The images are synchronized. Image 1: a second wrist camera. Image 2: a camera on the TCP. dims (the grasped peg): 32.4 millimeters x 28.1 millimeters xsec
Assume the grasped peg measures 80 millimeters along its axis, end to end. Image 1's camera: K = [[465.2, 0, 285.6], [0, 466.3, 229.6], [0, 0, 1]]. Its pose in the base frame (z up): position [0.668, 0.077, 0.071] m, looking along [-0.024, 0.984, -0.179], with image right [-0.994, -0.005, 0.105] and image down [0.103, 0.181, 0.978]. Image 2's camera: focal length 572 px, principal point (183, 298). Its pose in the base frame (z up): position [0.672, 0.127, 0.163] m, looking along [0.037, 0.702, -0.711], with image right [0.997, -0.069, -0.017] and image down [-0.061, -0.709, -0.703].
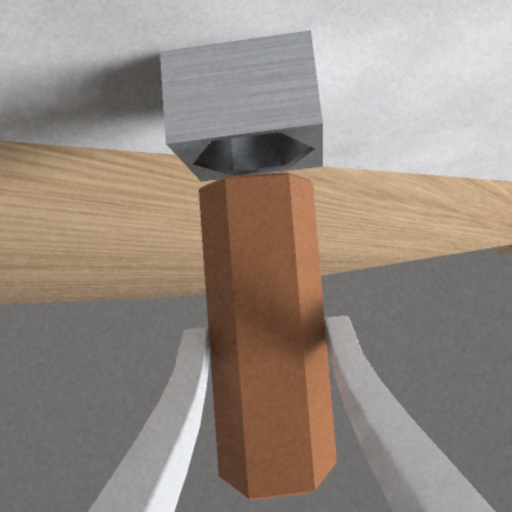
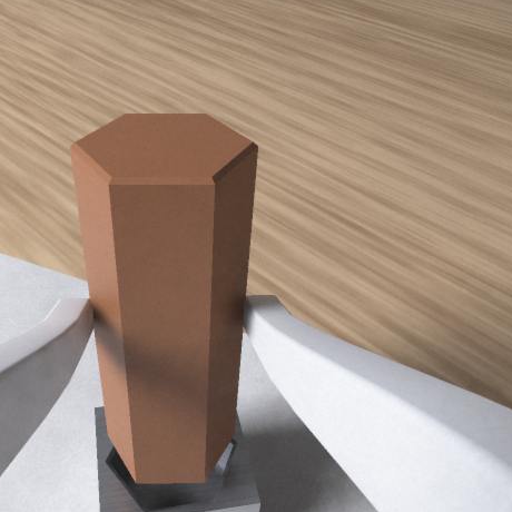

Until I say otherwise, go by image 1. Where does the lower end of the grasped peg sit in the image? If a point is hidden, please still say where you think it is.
(256, 182)

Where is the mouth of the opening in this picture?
(253, 156)

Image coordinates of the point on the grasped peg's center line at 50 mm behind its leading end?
(270, 361)

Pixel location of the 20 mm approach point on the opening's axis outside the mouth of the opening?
(260, 224)

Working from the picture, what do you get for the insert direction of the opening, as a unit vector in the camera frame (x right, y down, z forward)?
[-0.11, -0.98, 0.18]

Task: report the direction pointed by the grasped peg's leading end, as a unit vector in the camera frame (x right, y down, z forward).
[-0.08, -0.99, 0.06]

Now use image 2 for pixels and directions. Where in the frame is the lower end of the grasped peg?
(171, 437)

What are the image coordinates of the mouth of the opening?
(172, 452)

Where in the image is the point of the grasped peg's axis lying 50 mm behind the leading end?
(167, 281)

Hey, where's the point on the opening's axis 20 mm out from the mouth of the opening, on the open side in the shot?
(169, 409)

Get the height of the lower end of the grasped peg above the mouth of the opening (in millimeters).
7.9 mm

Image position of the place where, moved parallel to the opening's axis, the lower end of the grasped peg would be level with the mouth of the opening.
(172, 453)

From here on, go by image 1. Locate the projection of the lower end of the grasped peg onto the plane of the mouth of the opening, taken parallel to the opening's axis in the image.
(253, 156)

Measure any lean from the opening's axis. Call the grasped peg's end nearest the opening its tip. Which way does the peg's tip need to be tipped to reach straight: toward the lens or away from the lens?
Away from the lens, by 7°.

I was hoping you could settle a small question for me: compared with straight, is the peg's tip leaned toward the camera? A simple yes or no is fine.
Yes

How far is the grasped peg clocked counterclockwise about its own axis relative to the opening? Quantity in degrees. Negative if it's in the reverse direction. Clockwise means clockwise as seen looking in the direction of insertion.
-8

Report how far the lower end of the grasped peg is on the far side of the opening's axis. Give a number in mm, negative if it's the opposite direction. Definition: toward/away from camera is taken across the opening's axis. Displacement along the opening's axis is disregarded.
-0.3

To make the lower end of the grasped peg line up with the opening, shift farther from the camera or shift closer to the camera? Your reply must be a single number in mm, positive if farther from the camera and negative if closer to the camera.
+0.3

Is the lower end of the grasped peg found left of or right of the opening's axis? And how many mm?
0.0 mm
